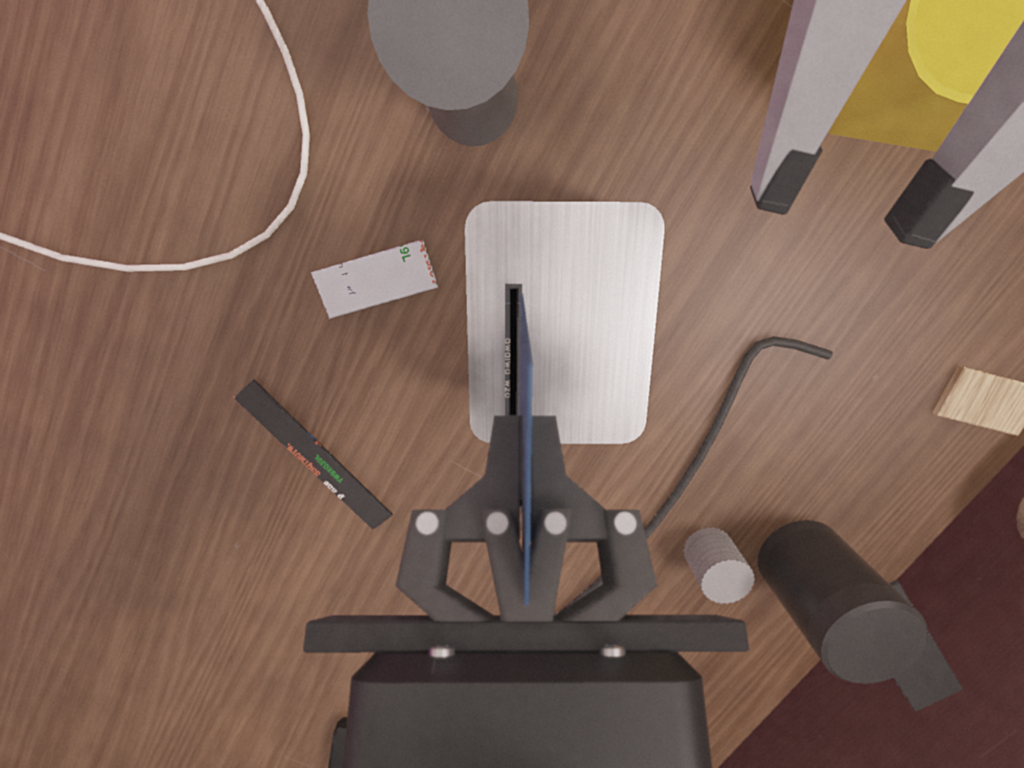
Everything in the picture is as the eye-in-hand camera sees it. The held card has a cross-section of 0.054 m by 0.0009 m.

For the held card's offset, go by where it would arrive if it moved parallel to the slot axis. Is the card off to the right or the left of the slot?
It's off to the right.

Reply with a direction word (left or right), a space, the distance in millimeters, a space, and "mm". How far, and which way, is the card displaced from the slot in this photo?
right 2.7 mm

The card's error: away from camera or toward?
Toward the camera.
